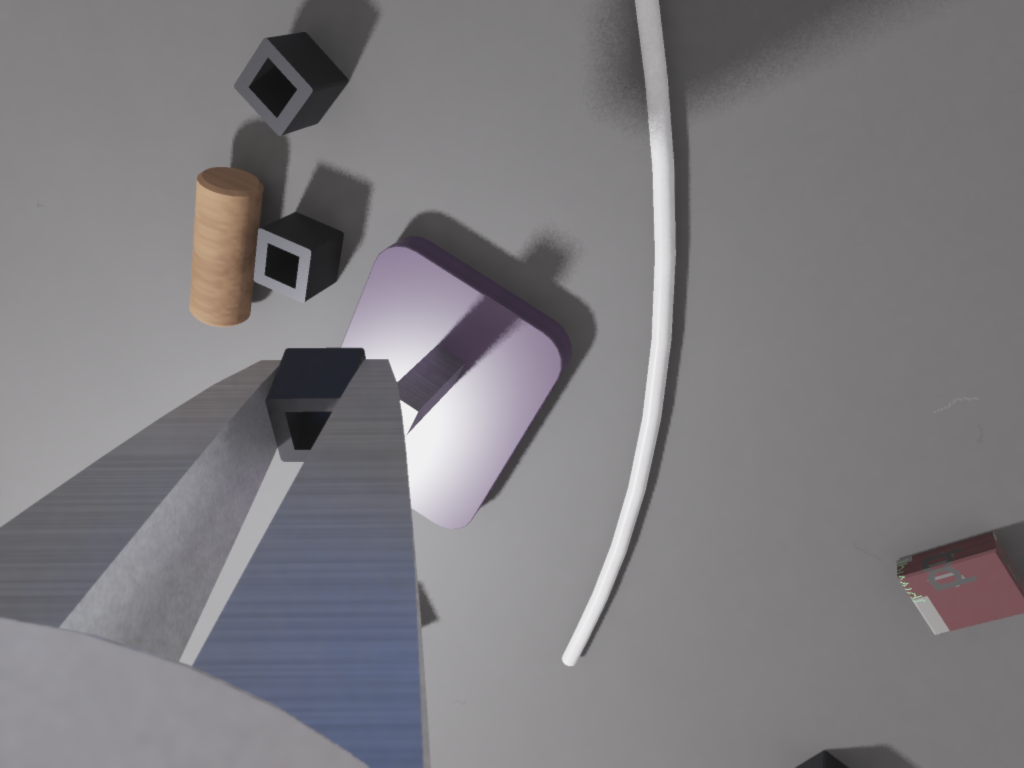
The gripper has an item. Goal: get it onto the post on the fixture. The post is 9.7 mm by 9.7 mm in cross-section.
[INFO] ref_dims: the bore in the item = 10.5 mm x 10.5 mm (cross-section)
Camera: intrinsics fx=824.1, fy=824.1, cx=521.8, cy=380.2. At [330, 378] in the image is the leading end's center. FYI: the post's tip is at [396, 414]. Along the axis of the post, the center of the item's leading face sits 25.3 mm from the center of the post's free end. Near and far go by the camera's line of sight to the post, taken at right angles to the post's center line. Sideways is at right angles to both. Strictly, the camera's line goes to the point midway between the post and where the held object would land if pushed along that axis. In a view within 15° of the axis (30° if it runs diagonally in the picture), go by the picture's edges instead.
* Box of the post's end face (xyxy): [374, 391, 417, 437]
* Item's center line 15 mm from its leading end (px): [317, 423]
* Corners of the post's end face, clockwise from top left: [386, 391], [417, 411], [405, 437], [374, 417]
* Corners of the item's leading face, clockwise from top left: [284, 347], [364, 346], [374, 407], [299, 408]
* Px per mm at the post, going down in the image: 3.8
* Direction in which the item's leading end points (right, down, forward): [0.00, -0.62, 0.79]
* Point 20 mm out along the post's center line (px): [356, 454]
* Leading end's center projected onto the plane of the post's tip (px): [386, 333]
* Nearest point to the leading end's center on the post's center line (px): [344, 465]
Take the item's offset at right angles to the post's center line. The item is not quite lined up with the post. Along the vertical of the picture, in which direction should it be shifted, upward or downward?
Downward
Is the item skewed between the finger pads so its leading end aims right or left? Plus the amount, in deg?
0°
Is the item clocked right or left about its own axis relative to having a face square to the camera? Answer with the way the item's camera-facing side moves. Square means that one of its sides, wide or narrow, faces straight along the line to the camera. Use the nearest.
Left
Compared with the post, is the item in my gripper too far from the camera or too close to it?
It's too close to the camera.
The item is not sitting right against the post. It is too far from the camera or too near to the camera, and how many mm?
Too near to the camera, by 15.7 mm.
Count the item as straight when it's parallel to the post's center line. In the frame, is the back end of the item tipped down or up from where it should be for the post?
down
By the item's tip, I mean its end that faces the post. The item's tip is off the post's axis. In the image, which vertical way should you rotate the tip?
Down
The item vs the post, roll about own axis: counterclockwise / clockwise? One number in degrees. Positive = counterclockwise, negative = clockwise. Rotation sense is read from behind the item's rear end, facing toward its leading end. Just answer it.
+25
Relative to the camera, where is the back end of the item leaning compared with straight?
Toward the camera
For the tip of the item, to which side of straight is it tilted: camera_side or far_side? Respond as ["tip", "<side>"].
["tip", "far_side"]
